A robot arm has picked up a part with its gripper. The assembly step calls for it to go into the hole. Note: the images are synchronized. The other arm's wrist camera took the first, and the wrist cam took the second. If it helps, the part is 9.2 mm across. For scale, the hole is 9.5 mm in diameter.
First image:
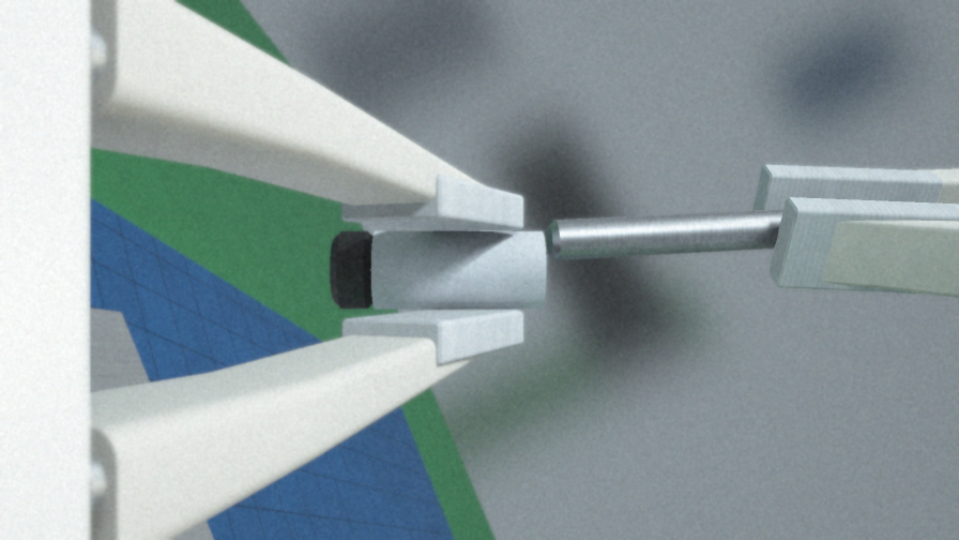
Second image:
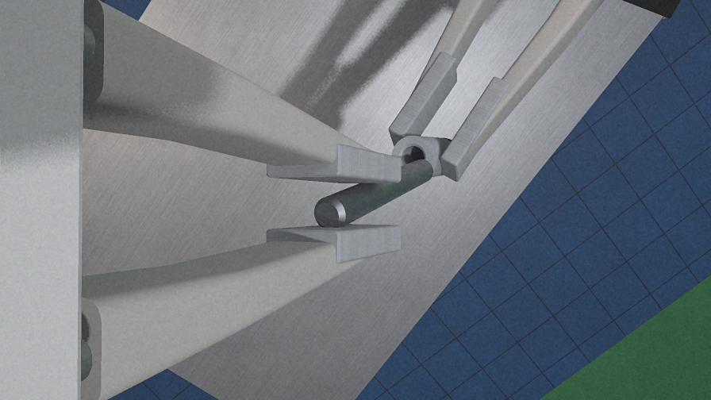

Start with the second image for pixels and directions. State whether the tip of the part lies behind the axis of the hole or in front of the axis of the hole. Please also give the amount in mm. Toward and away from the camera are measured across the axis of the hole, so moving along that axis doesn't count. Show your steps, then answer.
The second image: tip at [422, 170], hole at [412, 157]
The first image: tip at [549, 240], hole at [541, 270]
Let g be the gap along the axis, d the offset away from the second image's camera, and s the offset downward in the second image
s ≈ 5.3 mm
In the second image it looks -3.9 mm out along the axis: 0.32 g + 0.95 d - 0.03 s = -3.9
In the first image it looks 1.8 mm out along the axis: 0.99 g - 0.06 d - 0.1 s = 1.8
Solving: g = 2.1 mm, d = -4.6 mm
Final answer: in front, 4.6 mm
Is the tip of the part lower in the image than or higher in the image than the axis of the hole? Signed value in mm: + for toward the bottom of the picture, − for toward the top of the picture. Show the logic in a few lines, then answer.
Tip at [422, 170], hole at [412, 157]
Gap along the axis ≈ 2.1 mm
Pushed straight in, it lands at [424, 170]
Its miss has a component of 13.4 px toward the bottom of the picture
Scale that way ≈ 2.55 px/mm
Offset = 13.4 / 2.55 = 5.3 mm
Final answer: +5.3
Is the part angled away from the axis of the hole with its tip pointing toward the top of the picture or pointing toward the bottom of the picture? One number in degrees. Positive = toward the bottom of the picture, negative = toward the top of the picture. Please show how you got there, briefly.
Tip at [422, 170]
50 mm back along its center line: [373, 193]
If it were straight, that would be at [372, 176]
The difference has a component of 17.4 px toward the bottom of the picture
At about 3.26 px/mm, that's 17.4 / 3.26 = 5.3 mm
Its back end leans asin(5.3 / 50) = 6° that way, so its tip points toward the top of the picture
Final answer: -6
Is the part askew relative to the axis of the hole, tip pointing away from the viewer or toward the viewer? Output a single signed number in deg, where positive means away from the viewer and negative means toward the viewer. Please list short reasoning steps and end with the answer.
If it were straight, the part would be seen about 18° from end-on
It's seen about 19° from end-on
Its back end leans 19 - 18 = 1° away from the viewer, so its tip points toward the viewer
Final answer: -1
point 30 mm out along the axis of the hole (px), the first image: [673, 270]
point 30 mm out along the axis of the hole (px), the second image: [384, 159]
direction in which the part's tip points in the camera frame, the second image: [0.41, -0.19, 0.89]
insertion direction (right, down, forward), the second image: [0.41, -0.08, 0.91]
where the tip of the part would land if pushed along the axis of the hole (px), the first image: [540, 240]
